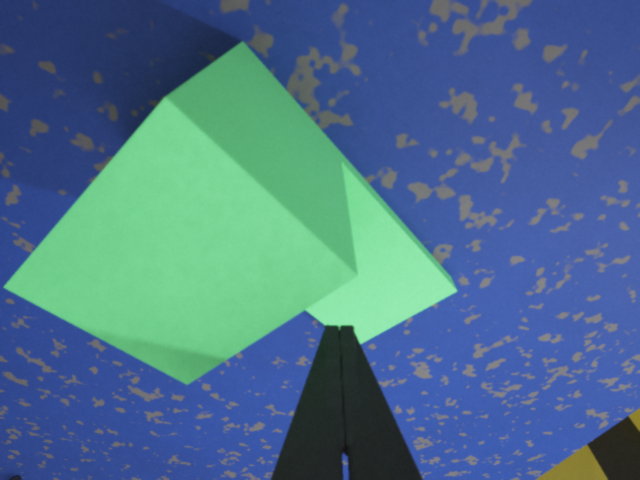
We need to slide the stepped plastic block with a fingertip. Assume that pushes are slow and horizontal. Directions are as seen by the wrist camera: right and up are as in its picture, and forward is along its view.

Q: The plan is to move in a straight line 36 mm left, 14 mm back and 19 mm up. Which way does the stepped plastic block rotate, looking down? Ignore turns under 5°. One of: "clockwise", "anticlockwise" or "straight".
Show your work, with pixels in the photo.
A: The push goes from (338, 330) to (219, 277).
In the photo, it goes mostly left.
The center of mass is at (251, 218). Projected to the push's height, it's at (241, 252).
The push's line passes below the center of mass.
Pushing left, below the center of mass, turns it clockwise.
Answer: clockwise

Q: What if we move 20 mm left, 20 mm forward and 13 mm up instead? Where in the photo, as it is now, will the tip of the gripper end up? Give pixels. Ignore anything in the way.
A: (286, 284)

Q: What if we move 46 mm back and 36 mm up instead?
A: (350, 213)
